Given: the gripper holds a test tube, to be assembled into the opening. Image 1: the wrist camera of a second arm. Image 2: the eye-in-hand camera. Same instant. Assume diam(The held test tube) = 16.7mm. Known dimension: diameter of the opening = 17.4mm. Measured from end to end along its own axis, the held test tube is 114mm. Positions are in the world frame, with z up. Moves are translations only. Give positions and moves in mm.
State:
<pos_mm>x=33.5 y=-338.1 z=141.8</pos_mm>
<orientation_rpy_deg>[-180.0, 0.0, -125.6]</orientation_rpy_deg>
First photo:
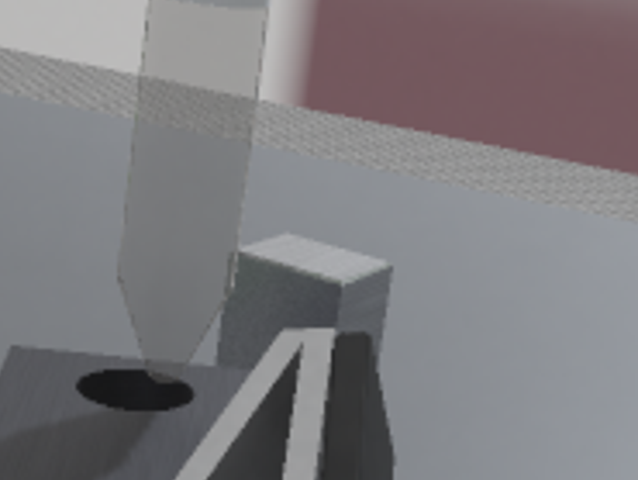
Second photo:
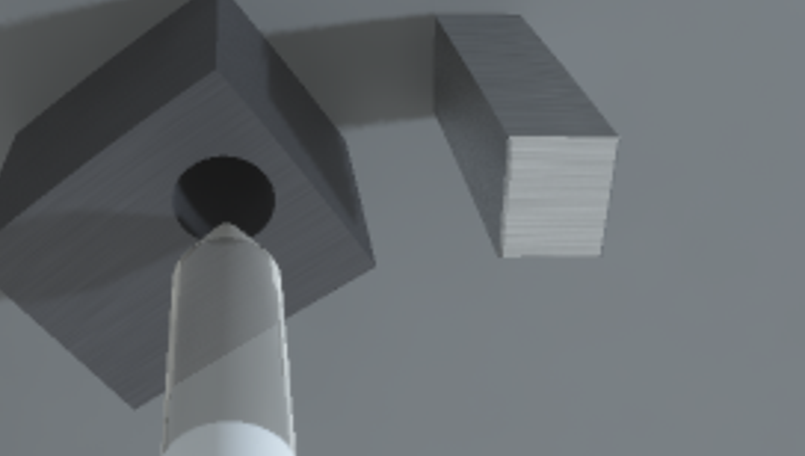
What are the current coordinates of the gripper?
x=33.5 y=-338.1 z=141.8
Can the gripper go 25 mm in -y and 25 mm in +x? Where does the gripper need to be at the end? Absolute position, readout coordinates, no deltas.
x=58.5 y=-363.1 z=141.8
